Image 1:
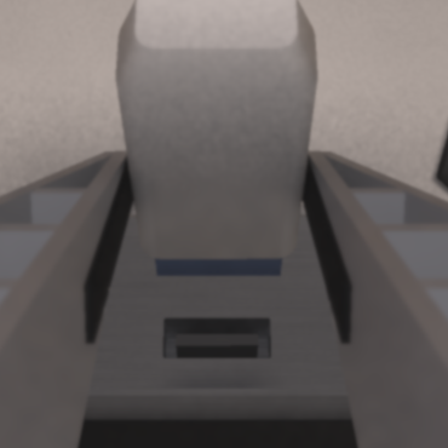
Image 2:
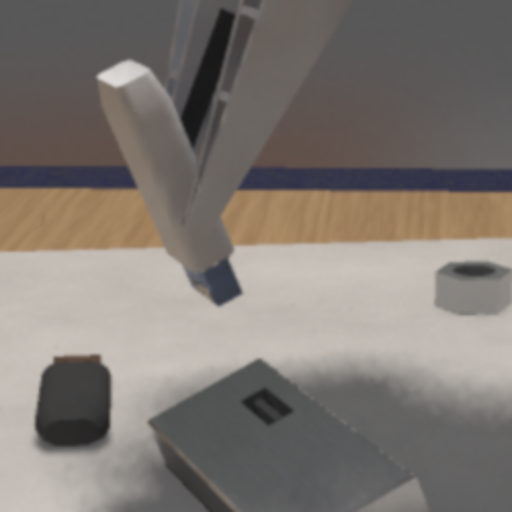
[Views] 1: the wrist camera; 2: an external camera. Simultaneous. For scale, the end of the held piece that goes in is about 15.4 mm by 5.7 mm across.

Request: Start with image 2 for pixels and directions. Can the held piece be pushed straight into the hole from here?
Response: Yes. It's lined up and straight, so slide it straight in.

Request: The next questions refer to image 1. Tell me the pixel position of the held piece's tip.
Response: (218, 256)

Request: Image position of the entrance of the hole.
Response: (217, 337)

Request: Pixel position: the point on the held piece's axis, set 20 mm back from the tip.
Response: (217, 176)

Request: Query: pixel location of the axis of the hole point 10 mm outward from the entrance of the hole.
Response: (216, 311)

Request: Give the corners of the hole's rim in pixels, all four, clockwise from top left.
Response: (163, 317), (270, 317), (271, 358), (162, 358)

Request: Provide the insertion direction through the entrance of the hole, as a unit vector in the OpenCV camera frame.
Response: [0.00, 0.55, 0.84]

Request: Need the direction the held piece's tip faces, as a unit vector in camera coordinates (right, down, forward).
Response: [0.01, 0.55, 0.84]

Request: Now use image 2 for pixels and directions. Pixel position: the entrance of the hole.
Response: (266, 406)

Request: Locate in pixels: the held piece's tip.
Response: (217, 290)

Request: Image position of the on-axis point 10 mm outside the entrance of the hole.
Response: (249, 366)

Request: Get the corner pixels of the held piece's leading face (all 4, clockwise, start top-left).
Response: (191, 287), (215, 274), (243, 294), (218, 307)

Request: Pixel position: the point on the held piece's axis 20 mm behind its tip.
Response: (179, 203)

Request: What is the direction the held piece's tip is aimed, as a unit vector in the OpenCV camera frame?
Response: [0.36, 0.80, 0.48]

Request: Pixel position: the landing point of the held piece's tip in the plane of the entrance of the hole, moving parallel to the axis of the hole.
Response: (266, 405)

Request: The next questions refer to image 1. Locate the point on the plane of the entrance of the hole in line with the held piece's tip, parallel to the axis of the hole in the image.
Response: (218, 338)

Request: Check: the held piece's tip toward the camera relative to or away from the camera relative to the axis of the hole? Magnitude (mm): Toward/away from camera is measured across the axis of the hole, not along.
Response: 0.2 mm toward
